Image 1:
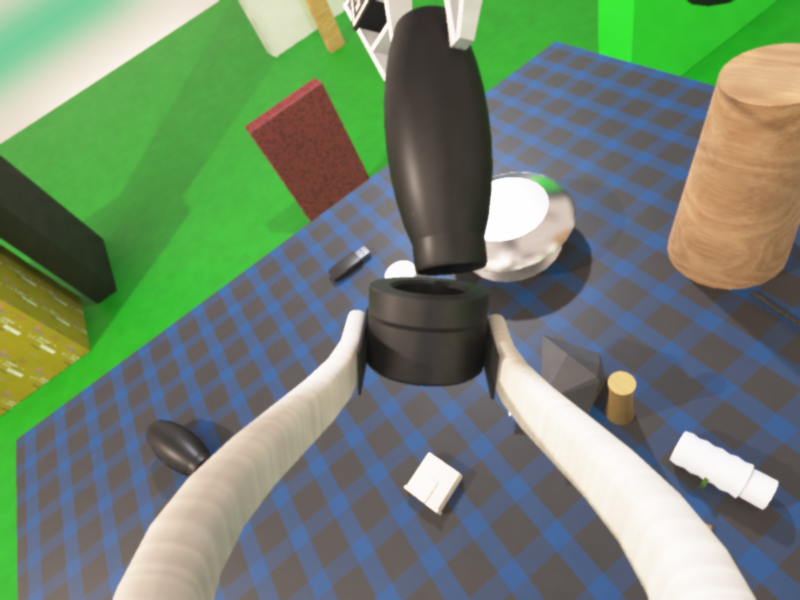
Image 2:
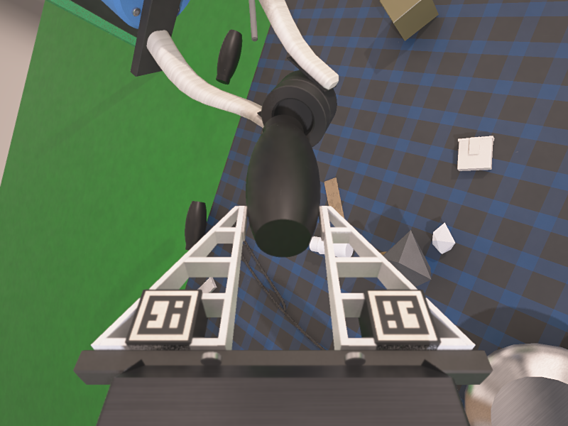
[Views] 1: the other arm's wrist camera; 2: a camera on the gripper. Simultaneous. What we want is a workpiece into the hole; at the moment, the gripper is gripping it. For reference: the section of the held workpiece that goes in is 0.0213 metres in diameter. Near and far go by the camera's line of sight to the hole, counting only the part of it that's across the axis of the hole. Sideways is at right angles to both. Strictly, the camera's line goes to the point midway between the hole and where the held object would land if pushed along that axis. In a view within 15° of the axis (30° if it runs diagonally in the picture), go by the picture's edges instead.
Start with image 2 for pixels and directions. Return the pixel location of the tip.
(283, 132)

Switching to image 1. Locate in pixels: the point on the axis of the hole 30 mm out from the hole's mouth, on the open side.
(436, 181)

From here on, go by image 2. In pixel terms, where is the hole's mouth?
(292, 120)

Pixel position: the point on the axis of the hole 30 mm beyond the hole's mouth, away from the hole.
(271, 149)

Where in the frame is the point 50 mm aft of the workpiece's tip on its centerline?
(283, 194)

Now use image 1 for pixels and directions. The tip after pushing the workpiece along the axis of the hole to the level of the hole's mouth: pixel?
(449, 288)

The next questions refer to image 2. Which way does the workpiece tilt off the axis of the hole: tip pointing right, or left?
left

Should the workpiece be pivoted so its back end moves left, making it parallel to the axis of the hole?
yes

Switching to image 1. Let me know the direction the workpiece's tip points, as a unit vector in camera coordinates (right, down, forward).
[0.09, 0.99, -0.10]

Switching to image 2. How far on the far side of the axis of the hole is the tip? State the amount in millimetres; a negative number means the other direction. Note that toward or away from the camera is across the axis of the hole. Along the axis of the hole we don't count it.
6

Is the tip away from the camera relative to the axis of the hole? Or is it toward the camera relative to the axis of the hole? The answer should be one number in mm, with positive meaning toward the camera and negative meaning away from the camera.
-6

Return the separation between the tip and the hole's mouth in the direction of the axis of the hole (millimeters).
5 mm

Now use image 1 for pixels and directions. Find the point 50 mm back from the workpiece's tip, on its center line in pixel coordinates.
(434, 106)

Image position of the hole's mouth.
(429, 286)

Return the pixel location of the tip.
(451, 269)

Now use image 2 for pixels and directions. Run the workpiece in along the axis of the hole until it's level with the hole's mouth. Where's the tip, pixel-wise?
(286, 128)

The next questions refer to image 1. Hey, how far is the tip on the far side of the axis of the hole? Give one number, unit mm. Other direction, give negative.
0
